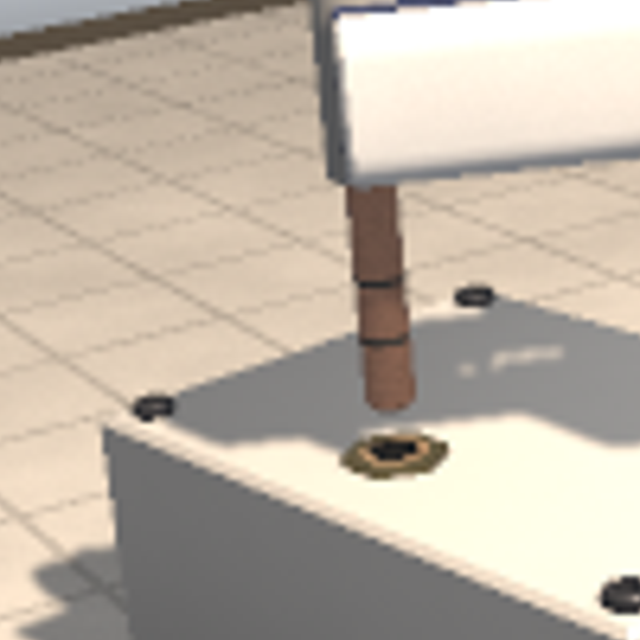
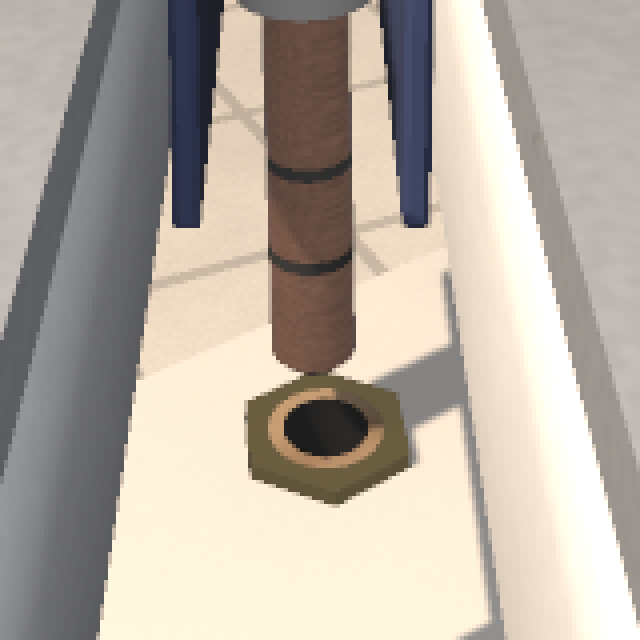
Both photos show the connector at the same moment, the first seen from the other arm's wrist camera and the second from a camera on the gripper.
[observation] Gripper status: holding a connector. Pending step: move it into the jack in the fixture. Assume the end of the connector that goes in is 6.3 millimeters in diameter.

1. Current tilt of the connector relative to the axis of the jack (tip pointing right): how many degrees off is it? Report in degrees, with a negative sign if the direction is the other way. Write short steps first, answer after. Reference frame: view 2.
Tip at [313, 356]
20 mm back along its center line: [307, 116]
If it were straight, that would be at [314, 116]
The difference has a component of 6.2 px left
At about 13.73 px/mm, that's 6.2 / 13.73 = 0.5 mm
Its upper end leans asin(0.5 / 20) = 1° that way, so its tip points right
Answer: 1
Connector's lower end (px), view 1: [391, 406]
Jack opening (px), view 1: [394, 451]
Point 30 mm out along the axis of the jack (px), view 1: [373, 221]
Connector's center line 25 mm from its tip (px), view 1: [373, 213]
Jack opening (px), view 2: [325, 427]
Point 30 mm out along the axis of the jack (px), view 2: [327, 70]
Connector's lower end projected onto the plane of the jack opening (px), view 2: [313, 428]
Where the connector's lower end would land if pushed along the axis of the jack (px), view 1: [396, 453]
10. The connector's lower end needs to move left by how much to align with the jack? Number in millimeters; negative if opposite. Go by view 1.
0.1
